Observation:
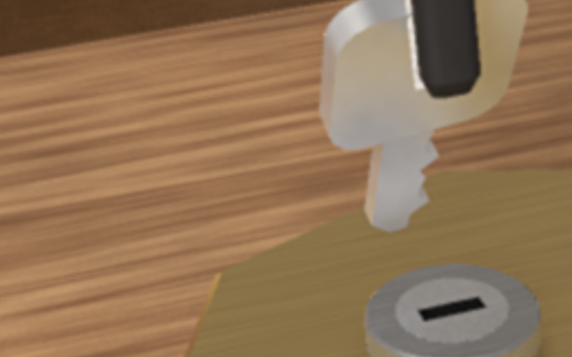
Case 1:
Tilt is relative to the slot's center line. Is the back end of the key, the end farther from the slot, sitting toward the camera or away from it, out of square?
Toward the camera

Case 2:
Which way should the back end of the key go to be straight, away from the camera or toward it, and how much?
Away from the camera, 28.1 degrees.

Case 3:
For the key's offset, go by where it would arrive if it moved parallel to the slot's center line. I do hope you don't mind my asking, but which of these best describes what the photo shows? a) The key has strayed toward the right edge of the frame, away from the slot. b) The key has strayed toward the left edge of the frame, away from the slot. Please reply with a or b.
b

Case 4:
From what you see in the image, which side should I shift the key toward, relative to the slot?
The right

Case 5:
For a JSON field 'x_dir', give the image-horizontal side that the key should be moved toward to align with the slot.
right

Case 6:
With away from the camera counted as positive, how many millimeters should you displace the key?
-10.2 mm

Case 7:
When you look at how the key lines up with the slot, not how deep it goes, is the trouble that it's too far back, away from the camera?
Yes

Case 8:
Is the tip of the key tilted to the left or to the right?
The tip is tilted to the left.

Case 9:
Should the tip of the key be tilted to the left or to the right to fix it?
The tip should be tilted to the right.

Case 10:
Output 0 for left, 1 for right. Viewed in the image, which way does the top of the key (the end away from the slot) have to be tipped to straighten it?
0
